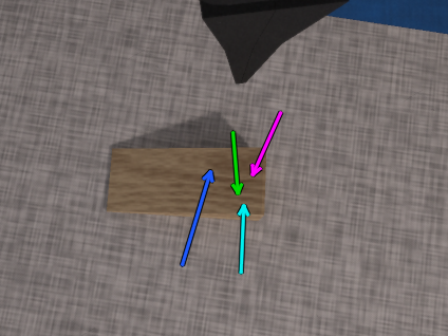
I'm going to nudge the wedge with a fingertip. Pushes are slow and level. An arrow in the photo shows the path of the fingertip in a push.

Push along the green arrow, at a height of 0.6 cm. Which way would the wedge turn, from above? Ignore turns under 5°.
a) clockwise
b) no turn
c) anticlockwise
a
